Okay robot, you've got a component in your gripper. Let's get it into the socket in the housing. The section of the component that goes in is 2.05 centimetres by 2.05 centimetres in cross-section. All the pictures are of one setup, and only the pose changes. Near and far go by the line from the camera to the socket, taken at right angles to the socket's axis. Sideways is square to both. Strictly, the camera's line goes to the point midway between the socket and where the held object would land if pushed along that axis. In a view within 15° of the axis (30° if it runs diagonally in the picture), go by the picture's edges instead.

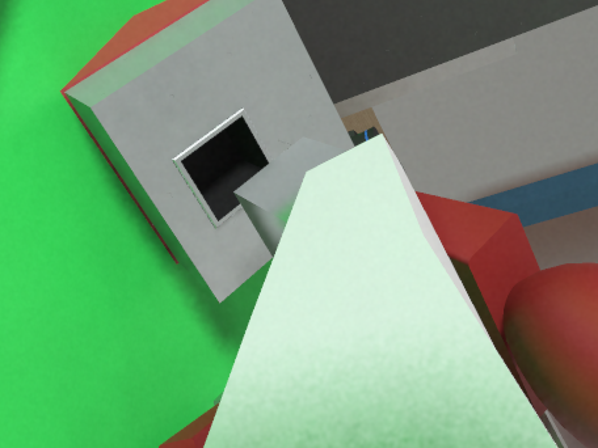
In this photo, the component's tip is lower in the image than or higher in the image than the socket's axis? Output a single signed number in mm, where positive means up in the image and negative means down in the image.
0
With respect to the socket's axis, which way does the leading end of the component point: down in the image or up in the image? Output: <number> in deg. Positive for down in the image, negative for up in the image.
0
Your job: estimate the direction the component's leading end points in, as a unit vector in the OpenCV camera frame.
[-0.48, -0.08, 0.87]
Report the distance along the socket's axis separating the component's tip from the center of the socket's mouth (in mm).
30

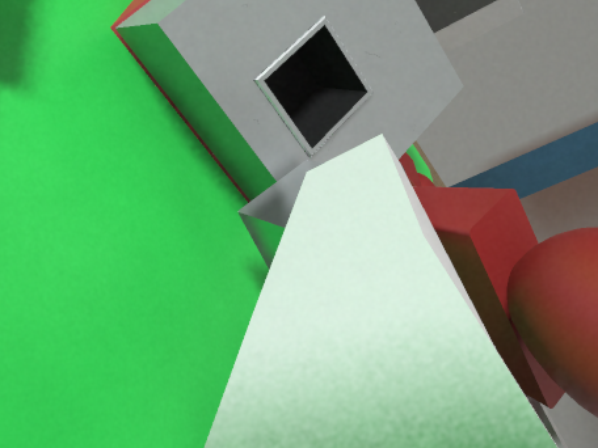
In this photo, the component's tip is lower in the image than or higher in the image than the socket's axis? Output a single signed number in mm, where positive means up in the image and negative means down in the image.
-32
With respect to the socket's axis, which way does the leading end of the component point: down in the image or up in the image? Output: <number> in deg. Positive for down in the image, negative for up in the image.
+4
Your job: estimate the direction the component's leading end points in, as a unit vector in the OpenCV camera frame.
[-0.48, 0.04, 0.87]
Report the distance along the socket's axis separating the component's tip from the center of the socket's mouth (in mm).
1

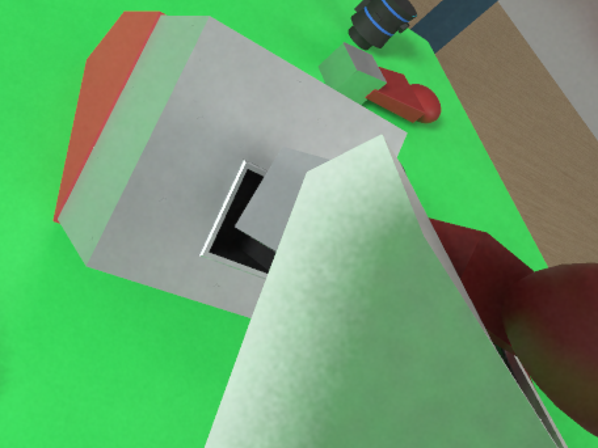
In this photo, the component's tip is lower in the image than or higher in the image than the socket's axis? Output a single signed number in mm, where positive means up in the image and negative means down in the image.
+6
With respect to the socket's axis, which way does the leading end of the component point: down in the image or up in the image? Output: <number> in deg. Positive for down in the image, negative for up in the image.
+3
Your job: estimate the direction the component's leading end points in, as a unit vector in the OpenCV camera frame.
[-0.48, -0.04, 0.88]
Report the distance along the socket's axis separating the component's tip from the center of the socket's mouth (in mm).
8

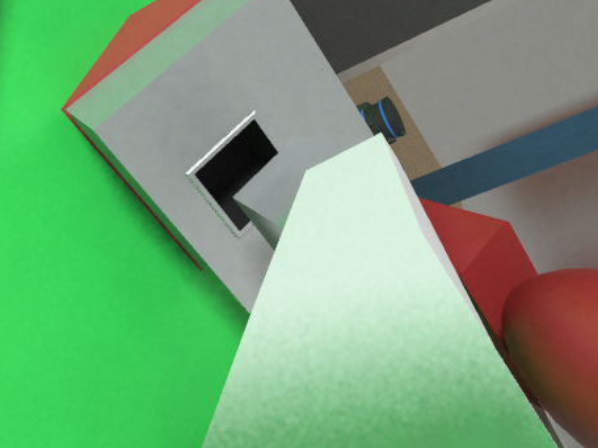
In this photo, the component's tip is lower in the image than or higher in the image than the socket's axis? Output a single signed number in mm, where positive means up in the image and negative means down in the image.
0
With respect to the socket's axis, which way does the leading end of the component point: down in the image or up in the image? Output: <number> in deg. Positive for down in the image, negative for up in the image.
0
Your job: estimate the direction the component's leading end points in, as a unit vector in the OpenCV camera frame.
[-0.48, -0.09, 0.87]
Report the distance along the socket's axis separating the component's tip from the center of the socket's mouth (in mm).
20

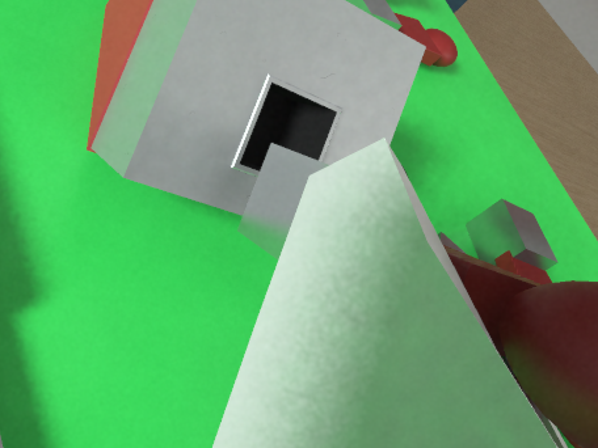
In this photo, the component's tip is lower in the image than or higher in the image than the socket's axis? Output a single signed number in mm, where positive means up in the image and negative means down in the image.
-13
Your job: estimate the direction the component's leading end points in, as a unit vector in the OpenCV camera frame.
[-0.48, -0.09, 0.87]
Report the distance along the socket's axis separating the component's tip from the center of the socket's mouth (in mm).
10

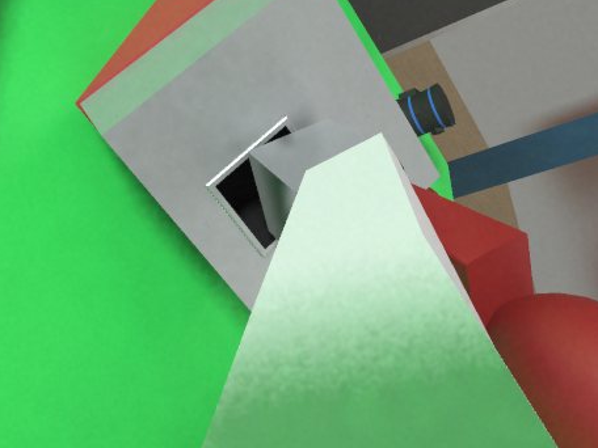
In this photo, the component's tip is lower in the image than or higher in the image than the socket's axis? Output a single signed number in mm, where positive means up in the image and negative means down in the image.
+6
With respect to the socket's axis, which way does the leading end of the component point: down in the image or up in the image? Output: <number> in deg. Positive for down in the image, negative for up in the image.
-3
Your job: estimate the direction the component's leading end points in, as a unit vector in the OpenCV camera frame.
[-0.41, -0.21, 0.89]
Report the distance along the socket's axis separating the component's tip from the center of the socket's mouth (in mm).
1
